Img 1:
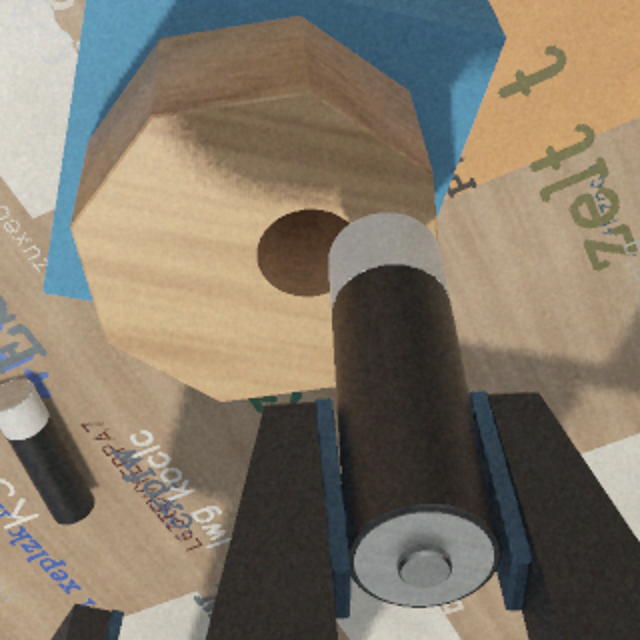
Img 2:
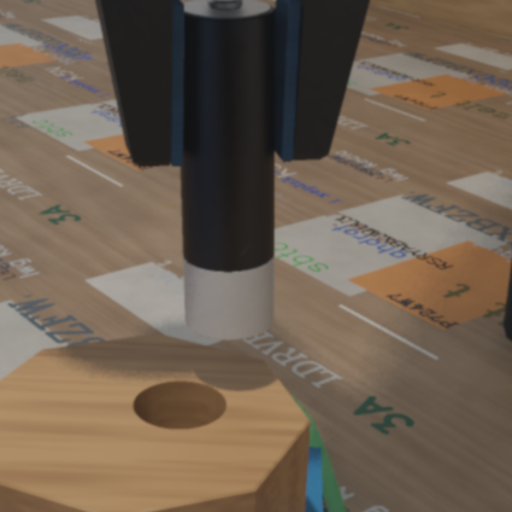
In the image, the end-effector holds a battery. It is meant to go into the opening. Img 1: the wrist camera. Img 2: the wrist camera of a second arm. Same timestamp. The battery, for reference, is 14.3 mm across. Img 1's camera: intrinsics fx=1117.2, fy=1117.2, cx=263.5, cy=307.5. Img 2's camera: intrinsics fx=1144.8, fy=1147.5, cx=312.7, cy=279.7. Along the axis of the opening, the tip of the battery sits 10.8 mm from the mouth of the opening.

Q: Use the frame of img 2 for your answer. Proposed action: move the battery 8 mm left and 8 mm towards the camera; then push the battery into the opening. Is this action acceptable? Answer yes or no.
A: No. Tilt the battery's back end 2° right, pivoting on its tip. Then make that move, and guide it straight in.
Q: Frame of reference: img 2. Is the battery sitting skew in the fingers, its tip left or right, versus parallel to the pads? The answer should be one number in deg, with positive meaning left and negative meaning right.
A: -2
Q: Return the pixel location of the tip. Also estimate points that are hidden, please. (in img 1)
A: (384,258)
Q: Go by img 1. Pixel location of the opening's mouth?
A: (309,254)
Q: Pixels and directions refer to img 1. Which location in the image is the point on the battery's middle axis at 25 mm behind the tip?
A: (400,385)
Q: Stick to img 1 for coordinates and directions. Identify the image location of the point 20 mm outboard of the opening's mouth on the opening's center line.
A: (318,343)
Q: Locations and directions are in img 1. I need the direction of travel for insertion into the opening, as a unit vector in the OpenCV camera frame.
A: [-0.02, -0.60, 0.80]
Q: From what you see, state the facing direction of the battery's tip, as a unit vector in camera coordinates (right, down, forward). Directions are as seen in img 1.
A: [0.01, -0.59, 0.80]
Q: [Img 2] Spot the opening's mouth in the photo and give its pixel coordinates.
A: (180,404)
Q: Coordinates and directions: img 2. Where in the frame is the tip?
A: (229,320)
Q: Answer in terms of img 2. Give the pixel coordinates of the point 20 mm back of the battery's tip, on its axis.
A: (228,204)
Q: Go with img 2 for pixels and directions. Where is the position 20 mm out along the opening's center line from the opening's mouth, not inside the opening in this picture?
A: (180,289)
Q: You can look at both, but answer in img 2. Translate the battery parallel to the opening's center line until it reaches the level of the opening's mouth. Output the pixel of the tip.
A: (228,379)
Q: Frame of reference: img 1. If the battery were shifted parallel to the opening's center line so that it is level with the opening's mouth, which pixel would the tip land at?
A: (375,213)
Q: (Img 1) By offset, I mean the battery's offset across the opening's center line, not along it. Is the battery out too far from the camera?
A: No
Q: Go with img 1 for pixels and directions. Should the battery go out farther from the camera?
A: Yes
